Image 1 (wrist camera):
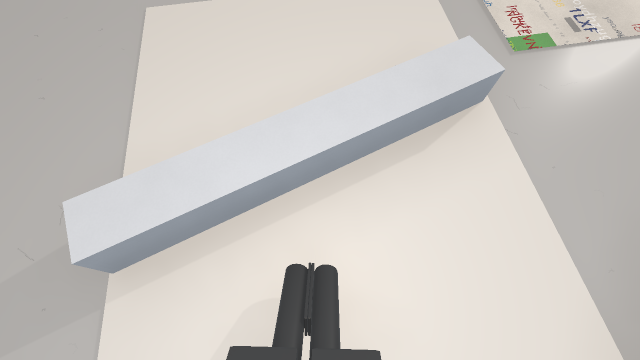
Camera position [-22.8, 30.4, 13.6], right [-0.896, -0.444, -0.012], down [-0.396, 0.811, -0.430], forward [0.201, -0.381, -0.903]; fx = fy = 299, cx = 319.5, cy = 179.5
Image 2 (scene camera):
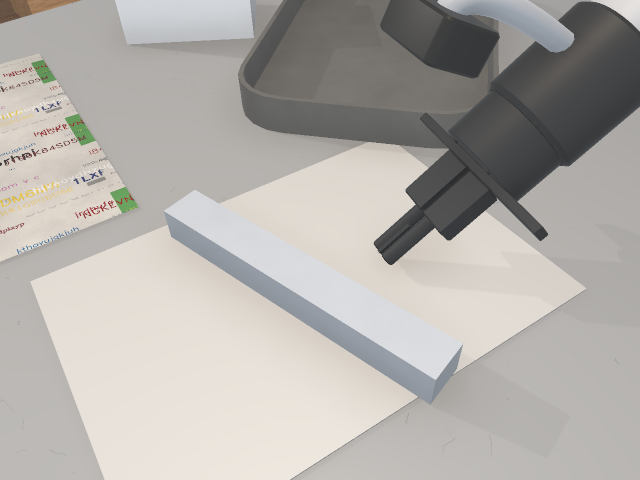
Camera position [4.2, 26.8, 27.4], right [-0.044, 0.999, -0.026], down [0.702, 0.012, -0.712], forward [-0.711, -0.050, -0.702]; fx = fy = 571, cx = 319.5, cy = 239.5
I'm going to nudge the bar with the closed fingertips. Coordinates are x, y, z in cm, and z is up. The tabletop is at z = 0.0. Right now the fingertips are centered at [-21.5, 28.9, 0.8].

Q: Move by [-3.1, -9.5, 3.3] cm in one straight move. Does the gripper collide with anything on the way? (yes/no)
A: no
